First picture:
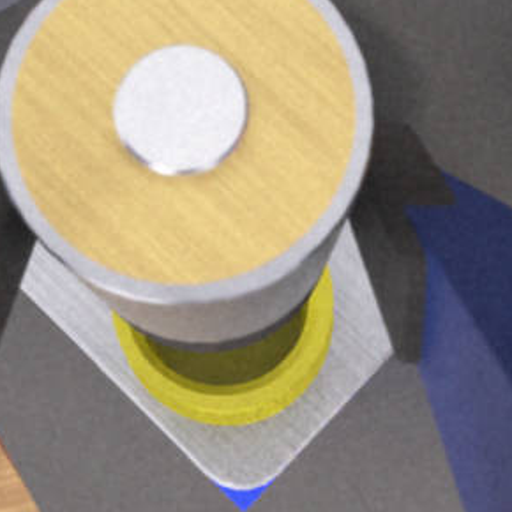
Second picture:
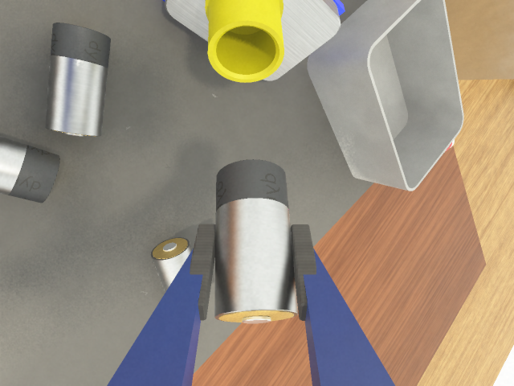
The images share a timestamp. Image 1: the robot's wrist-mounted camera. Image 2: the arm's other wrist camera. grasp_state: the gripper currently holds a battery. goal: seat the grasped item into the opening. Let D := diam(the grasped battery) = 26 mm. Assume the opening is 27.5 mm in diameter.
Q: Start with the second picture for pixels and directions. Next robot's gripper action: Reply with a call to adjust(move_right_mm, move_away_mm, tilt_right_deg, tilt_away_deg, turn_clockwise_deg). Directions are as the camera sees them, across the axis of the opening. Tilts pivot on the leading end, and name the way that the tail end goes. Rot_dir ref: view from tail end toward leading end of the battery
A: adjust(0.0, -0.2, 0, 0, 0)
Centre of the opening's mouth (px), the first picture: (221, 296)
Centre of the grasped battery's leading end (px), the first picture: (207, 230)
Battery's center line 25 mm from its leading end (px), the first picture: (197, 184)
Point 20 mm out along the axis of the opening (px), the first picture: (218, 281)
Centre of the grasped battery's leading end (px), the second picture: (251, 177)
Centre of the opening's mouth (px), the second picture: (246, 54)
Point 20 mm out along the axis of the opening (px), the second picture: (247, 87)
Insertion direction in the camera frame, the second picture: [-0.04, -0.89, 0.45]
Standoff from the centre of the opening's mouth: 64.4 mm
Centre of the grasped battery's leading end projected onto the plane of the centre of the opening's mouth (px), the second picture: (246, 54)
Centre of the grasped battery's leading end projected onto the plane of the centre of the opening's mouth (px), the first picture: (221, 295)
